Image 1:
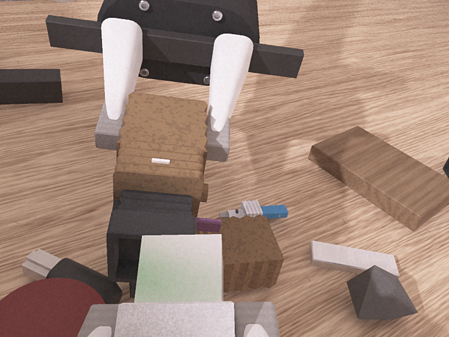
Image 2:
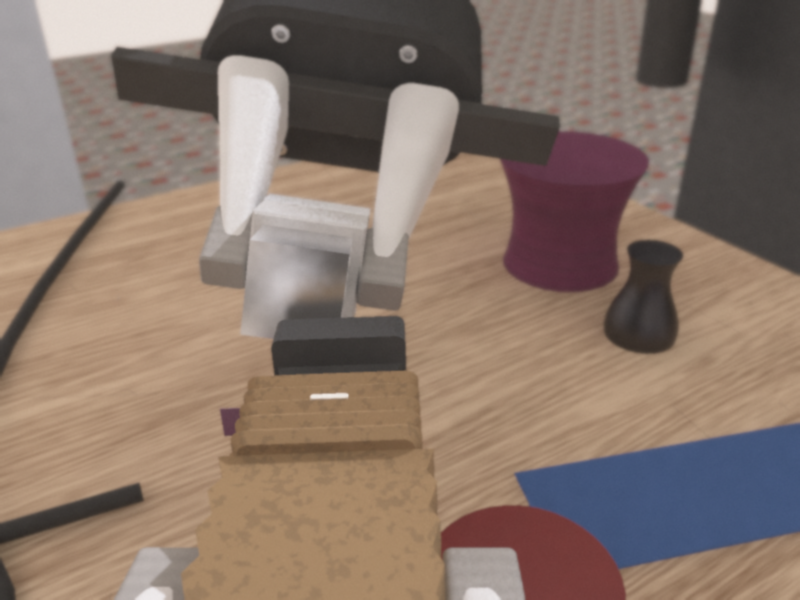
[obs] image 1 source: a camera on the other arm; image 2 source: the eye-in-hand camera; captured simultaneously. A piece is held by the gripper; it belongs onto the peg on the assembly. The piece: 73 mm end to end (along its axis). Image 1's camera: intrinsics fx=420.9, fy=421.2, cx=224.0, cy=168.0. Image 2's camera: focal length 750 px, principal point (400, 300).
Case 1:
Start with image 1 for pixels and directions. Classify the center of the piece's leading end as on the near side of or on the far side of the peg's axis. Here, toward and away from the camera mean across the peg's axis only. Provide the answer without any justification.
far side
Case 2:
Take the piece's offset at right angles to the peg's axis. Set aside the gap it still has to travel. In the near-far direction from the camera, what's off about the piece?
It's too far from the camera.
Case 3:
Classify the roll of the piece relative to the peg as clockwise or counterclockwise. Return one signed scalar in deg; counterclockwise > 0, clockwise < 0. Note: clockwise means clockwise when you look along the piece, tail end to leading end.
11
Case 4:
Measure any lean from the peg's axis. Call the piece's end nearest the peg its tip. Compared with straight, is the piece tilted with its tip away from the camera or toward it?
It's tilted with its tip toward the camera.
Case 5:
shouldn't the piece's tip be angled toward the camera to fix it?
no
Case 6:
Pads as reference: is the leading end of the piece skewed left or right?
right
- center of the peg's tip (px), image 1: (185, 251)
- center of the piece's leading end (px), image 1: (149, 261)
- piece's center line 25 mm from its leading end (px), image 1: (157, 199)
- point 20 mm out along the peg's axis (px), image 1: (188, 188)
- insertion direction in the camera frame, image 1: [0.01, 0.81, -0.59]
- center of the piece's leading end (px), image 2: (344, 371)
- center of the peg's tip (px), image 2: (294, 294)
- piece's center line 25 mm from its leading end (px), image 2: (337, 449)
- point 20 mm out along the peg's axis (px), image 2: (280, 324)
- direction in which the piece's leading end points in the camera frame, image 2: [-0.02, -0.45, 0.90]
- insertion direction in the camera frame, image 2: [-0.02, -0.27, 0.96]
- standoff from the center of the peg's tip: 3 mm
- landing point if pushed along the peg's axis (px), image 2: (345, 365)
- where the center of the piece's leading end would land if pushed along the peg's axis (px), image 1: (148, 272)
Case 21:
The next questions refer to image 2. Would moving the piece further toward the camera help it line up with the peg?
Yes
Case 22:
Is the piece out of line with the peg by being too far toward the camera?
No
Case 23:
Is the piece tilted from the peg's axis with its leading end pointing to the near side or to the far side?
near side
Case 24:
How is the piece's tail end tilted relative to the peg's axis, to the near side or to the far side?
far side
